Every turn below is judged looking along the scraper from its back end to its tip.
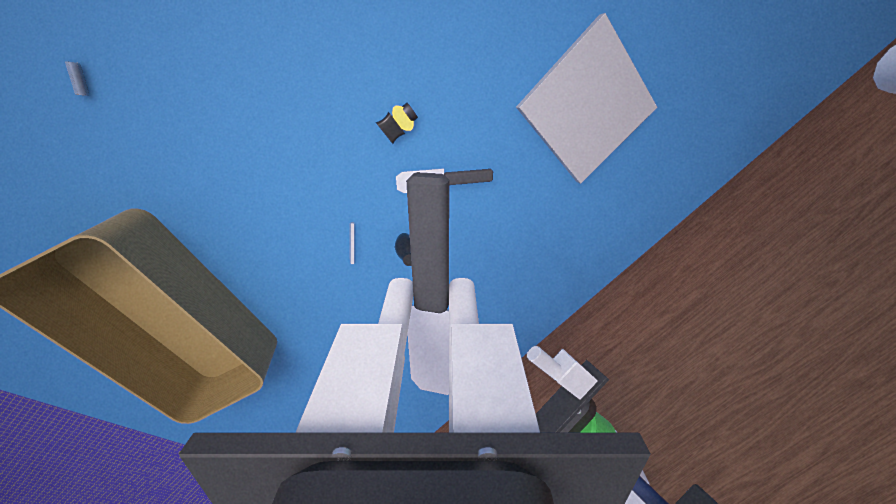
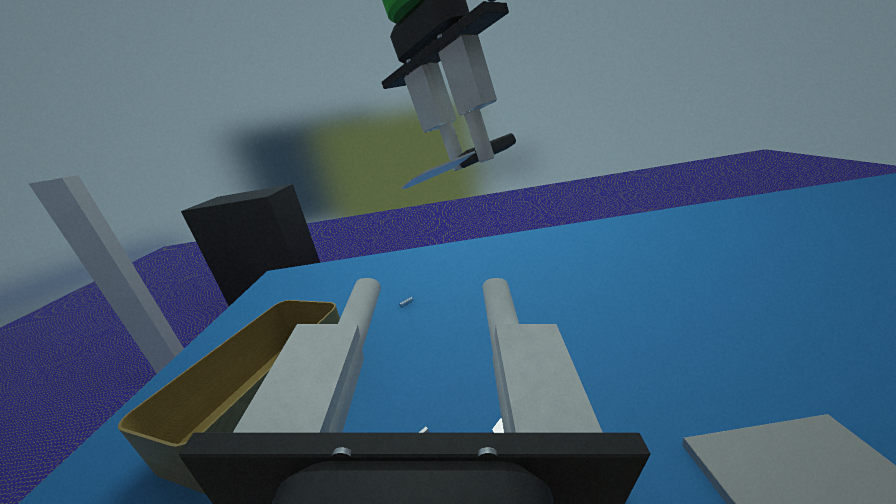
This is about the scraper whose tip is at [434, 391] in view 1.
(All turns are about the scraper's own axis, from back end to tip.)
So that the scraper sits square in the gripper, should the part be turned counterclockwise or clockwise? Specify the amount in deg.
counterclockwise, 13°
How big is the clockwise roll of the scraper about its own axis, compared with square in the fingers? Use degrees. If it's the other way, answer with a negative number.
13
